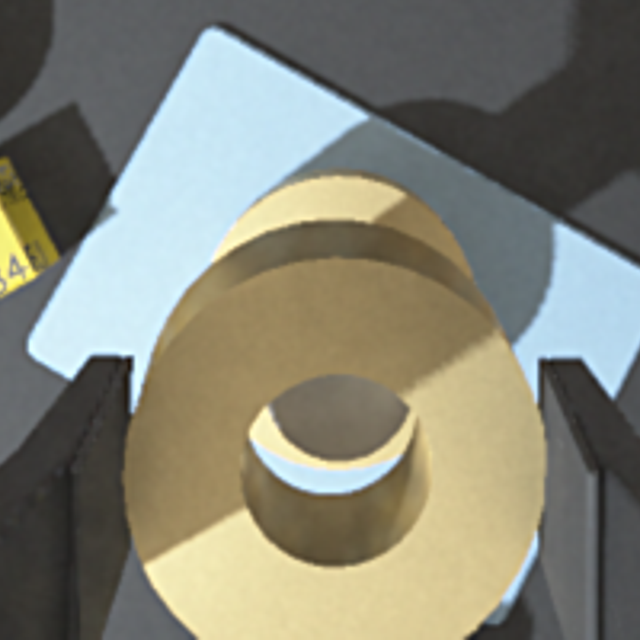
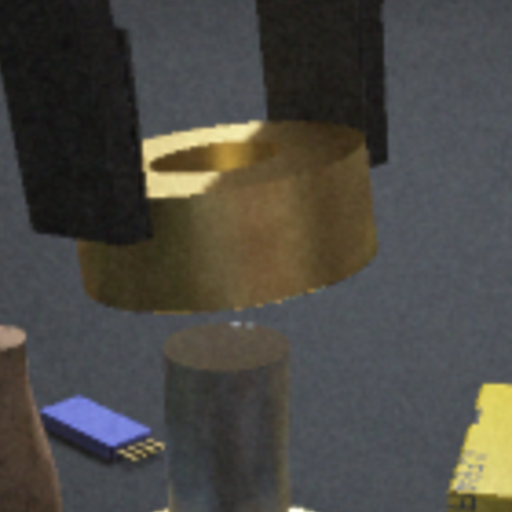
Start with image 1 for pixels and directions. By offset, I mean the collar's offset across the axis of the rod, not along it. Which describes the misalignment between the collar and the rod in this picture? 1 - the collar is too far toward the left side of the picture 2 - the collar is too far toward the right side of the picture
1
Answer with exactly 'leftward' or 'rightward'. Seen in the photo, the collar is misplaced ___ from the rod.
leftward
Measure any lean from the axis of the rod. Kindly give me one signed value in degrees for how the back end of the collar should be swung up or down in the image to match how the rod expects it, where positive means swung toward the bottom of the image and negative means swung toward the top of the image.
-7.2°
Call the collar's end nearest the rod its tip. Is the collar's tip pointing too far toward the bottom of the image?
No
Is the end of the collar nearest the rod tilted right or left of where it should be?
left
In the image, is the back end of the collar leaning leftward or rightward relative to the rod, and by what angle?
Rightward, 2.3°
